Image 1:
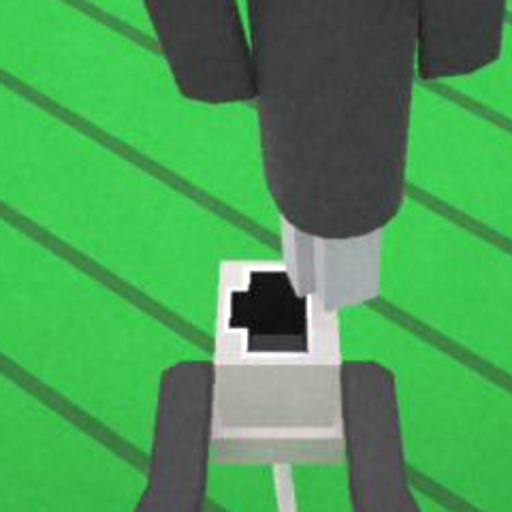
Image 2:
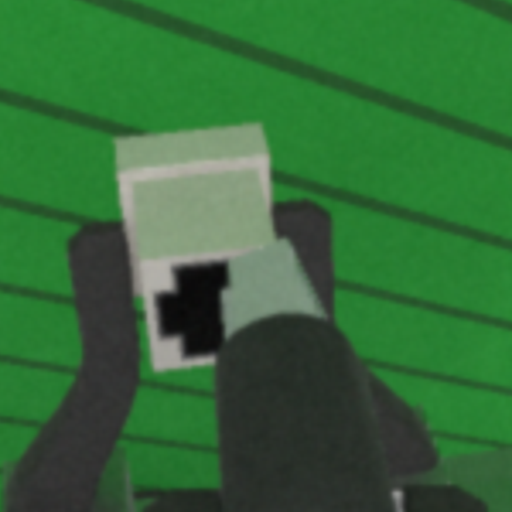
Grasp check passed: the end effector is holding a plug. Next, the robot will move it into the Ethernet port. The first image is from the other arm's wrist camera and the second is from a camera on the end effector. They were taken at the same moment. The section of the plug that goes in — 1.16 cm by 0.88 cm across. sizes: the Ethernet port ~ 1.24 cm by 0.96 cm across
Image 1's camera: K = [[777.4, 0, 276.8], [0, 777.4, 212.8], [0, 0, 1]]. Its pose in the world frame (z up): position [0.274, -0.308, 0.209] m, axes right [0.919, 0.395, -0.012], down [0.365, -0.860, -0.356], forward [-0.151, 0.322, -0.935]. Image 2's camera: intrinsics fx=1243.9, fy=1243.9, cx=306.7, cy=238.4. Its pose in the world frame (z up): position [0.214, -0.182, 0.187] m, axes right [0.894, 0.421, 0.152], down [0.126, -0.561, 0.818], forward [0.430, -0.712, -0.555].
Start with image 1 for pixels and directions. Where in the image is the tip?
(333, 270)
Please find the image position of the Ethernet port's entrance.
(277, 310)
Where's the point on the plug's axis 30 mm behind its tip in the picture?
(330, 72)
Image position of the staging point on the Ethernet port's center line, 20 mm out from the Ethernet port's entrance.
(277, 198)
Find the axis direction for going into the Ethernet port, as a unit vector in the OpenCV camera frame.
[0.00, 0.67, 0.74]
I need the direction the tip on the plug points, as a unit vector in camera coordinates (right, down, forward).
[0.06, 0.68, 0.73]
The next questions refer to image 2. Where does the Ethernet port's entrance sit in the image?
(213, 309)
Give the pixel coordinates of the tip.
(278, 288)
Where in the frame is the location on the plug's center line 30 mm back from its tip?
(308, 490)
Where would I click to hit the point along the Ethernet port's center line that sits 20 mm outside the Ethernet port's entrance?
(235, 434)
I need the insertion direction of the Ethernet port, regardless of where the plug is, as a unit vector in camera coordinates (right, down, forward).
[-0.16, -0.56, 0.81]
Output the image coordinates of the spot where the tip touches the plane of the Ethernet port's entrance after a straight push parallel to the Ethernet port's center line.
(274, 272)
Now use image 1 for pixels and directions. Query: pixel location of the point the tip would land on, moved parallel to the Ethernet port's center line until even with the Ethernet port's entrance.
(332, 284)
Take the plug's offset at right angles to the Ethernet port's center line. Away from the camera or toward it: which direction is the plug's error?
Away from the camera.
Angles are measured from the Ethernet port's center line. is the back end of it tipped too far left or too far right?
left
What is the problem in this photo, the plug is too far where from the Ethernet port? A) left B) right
B
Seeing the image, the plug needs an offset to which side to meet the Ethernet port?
The left
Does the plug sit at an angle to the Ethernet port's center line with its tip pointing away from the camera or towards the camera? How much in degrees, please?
Towards, 1°
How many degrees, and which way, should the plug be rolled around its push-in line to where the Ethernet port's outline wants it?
20° clockwise.
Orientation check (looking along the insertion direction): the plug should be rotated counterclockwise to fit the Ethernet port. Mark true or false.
False
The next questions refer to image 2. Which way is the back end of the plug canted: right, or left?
It's canted left.
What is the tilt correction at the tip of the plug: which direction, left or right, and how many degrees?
Left, 3°
